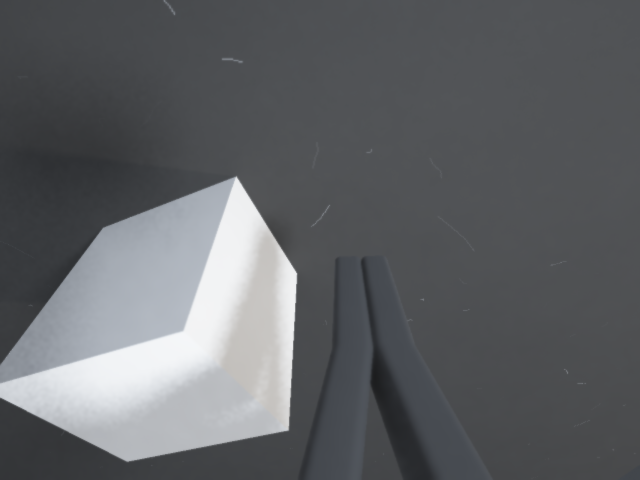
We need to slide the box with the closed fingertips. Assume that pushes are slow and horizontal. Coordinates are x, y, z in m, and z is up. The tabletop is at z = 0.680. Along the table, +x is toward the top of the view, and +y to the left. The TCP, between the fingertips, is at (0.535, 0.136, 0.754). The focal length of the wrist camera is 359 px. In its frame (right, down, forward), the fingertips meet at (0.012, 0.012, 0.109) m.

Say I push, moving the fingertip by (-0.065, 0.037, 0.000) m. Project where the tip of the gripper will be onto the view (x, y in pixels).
(260, 389)

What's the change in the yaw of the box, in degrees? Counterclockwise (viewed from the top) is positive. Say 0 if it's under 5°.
-21

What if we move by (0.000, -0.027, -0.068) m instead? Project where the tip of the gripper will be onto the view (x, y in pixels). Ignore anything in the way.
(403, 170)

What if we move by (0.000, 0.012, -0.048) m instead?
(318, 195)

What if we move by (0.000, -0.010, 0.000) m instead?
(391, 279)

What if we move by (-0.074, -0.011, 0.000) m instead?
(371, 398)

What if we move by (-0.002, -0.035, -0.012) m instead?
(459, 256)

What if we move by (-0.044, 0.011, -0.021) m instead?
(321, 316)

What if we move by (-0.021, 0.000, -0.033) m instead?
(347, 257)

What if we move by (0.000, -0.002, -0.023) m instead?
(360, 233)
